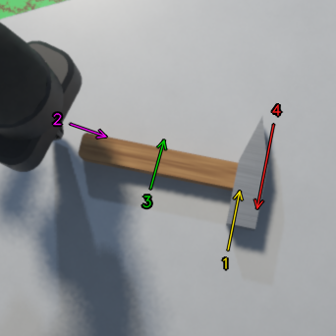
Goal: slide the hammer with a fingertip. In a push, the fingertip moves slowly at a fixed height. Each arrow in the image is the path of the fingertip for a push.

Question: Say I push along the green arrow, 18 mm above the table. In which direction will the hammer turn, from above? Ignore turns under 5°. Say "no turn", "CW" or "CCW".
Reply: CW
